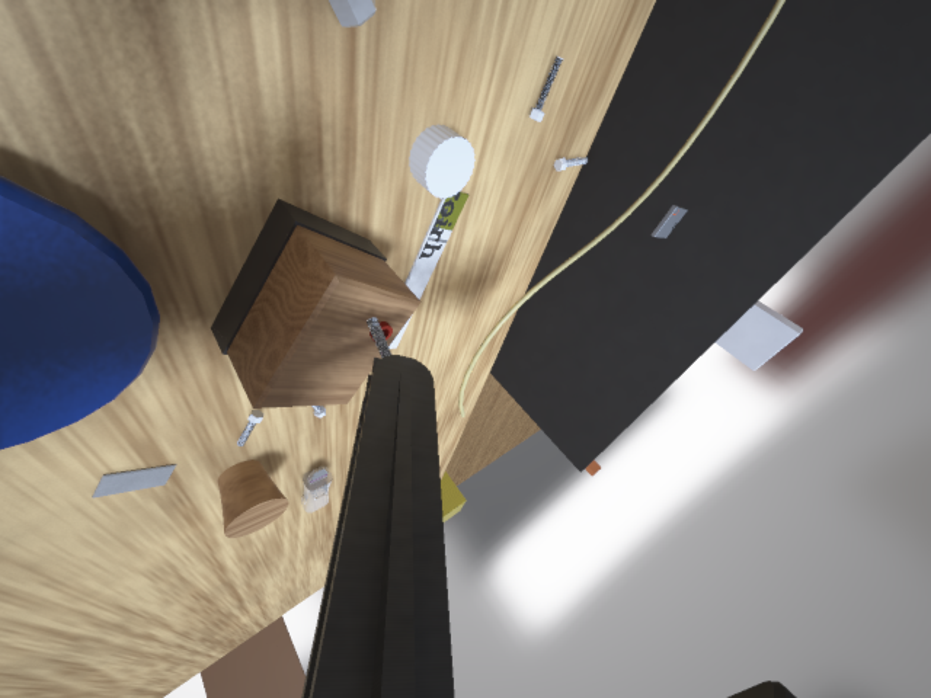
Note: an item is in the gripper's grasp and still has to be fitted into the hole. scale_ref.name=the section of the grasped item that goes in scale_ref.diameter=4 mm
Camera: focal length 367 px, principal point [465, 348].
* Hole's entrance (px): [383, 334]
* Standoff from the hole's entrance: 0.8 mm
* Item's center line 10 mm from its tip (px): [382, 344]
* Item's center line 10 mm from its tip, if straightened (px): [385, 338]
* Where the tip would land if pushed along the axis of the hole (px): [370, 318]
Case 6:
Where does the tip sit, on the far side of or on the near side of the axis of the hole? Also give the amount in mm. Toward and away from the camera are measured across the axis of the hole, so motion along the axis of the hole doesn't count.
Near side, 12.1 mm
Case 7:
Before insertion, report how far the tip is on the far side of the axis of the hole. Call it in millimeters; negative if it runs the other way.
-12.1
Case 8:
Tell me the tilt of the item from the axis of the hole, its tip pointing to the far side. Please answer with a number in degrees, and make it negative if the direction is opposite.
-17
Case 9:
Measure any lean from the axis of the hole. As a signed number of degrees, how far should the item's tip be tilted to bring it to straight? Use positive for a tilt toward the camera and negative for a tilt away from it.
-17°
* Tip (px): [371, 319]
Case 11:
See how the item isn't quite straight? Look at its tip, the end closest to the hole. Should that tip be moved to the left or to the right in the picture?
Left
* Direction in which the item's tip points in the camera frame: [-0.42, -0.89, 0.20]
